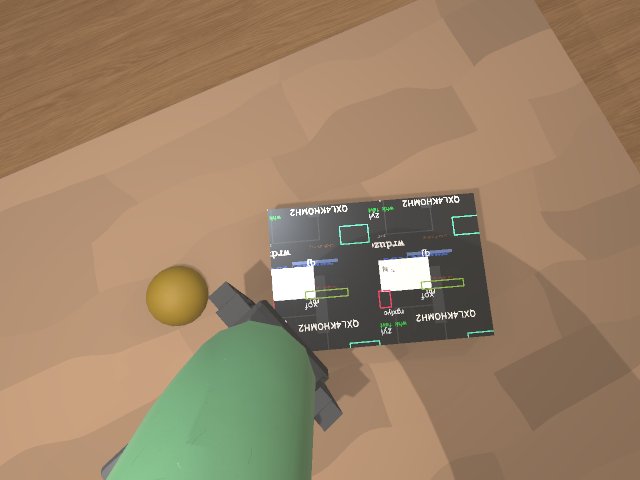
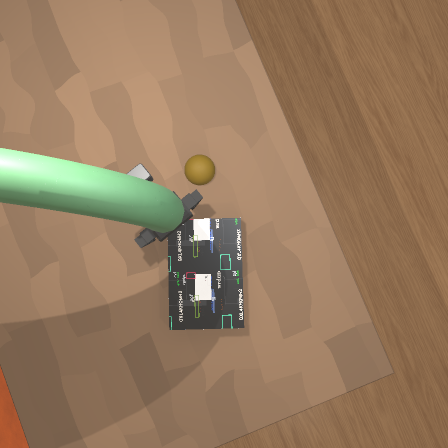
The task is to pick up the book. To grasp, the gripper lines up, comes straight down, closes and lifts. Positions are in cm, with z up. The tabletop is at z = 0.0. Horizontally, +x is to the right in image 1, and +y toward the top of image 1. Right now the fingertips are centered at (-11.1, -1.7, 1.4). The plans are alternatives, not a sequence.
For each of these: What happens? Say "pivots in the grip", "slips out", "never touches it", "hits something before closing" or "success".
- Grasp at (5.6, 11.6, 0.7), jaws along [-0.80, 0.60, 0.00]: slips out
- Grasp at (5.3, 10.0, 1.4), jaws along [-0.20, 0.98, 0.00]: hits something before closing
